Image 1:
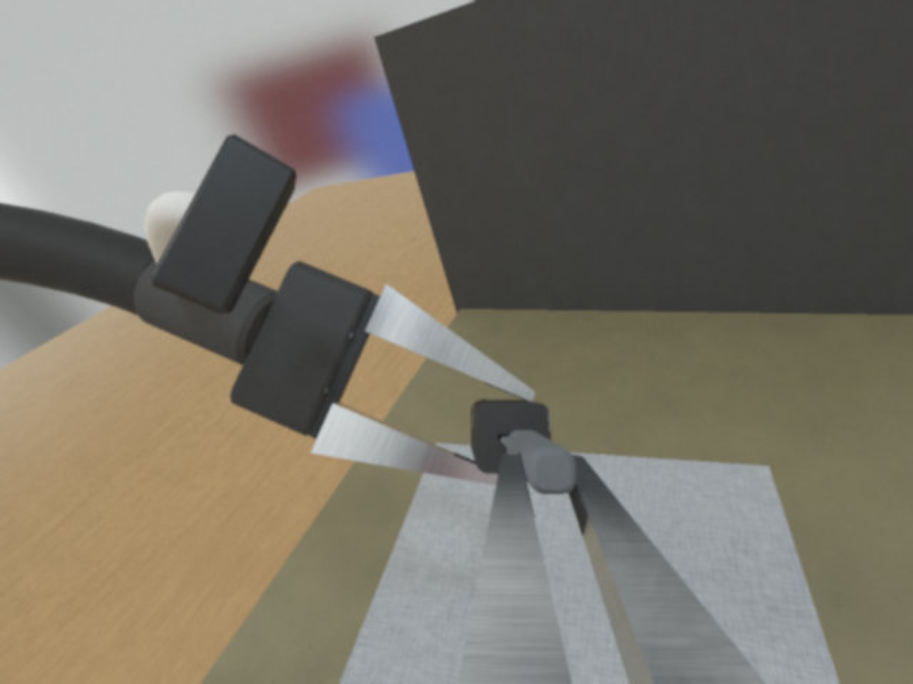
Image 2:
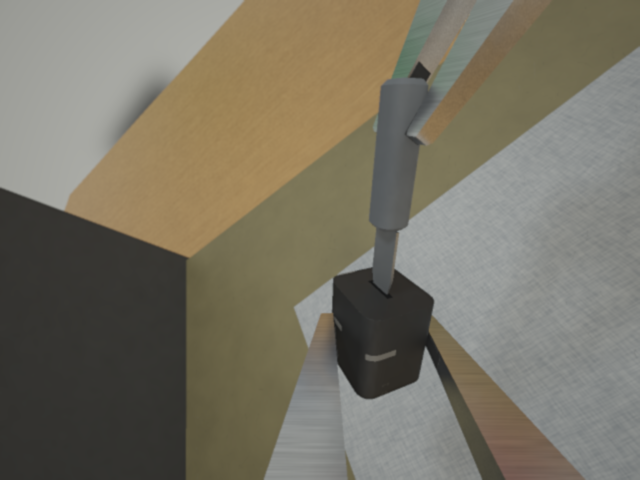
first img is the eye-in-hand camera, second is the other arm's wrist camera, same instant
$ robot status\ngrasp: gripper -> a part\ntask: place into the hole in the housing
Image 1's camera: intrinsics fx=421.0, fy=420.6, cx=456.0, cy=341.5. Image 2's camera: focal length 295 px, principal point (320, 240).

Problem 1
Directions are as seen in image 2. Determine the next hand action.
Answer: It's lined up and straight, so slide it straight in.
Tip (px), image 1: (513, 437)
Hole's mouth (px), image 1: (513, 437)
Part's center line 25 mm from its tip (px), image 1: (521, 444)
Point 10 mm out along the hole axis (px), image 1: (516, 439)
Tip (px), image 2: (380, 288)
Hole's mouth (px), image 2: (380, 288)
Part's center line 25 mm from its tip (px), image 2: (386, 240)
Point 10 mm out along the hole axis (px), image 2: (382, 270)
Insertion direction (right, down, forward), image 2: [-0.01, 0.92, 0.40]
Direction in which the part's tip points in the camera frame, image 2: [-0.02, 0.92, 0.40]
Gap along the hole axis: 1 mm
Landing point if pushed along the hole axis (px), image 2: (380, 289)
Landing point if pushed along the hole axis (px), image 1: (513, 437)
